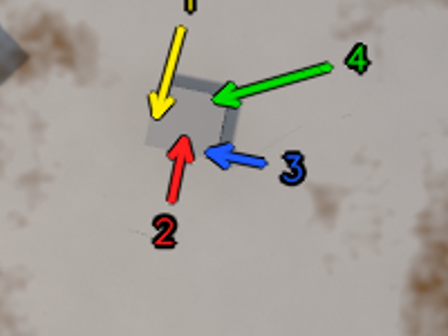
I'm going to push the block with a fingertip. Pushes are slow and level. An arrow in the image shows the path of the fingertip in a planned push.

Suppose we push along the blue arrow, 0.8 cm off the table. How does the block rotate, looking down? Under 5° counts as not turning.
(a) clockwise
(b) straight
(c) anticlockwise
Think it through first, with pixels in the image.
The push goes from [262, 163] to [210, 152].
In the image, it goes mostly left.
The center of mass is at [188, 120].
The push's line passes below the center of mass.
Pushing left, below the center of mass, turns it clockwise.
Answer: a
